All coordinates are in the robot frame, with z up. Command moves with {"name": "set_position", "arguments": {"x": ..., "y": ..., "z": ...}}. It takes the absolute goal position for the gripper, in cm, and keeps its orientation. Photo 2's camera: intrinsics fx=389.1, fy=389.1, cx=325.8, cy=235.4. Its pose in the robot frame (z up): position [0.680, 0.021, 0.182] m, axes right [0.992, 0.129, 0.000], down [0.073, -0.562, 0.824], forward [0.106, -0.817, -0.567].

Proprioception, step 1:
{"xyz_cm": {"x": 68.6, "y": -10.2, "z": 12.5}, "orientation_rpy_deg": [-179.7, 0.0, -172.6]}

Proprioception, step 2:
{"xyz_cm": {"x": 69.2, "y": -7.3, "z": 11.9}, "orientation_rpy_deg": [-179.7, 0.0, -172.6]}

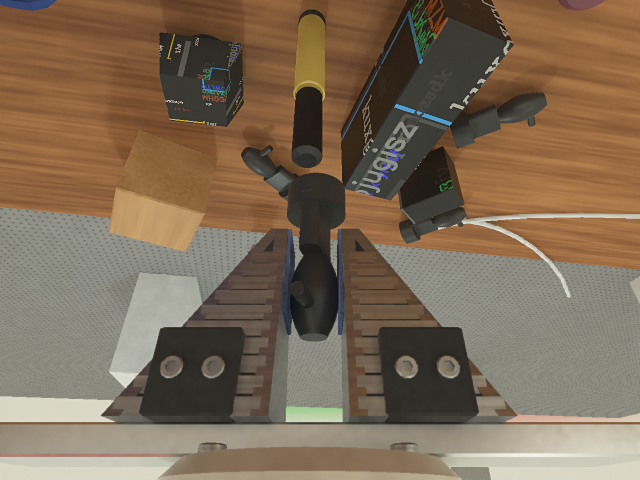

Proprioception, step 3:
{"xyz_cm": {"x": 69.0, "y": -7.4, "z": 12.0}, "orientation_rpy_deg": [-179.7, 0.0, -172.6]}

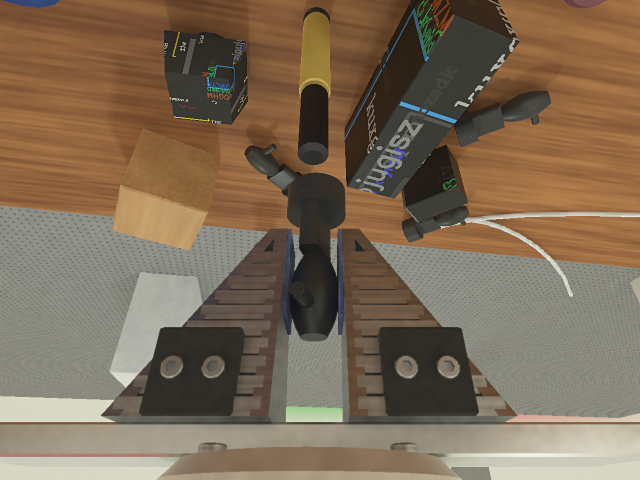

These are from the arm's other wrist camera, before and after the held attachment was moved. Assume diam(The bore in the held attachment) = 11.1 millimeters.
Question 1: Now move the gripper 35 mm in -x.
{"name": "set_position", "arguments": {"x": 65.5, "y": -7.4, "z": 12.0}}
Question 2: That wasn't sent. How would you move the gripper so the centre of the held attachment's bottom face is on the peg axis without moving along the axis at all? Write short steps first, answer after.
Now at {"x": 69.0, "y": -7.4, "z": 12.0}
Move by {"x": -0.2, "y": 0.3, "z": 0.0}
x: 69.0 - 0.2 = 68.8
y: -7.4 + 0.3 = -7.1
z: 12.0 + 0.0 = 12.0
Answer: {"name": "set_position", "arguments": {"x": 68.8, "y": -7.1, "z": 12.0}}
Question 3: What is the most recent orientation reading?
[-179.7, 0.0, -172.6]
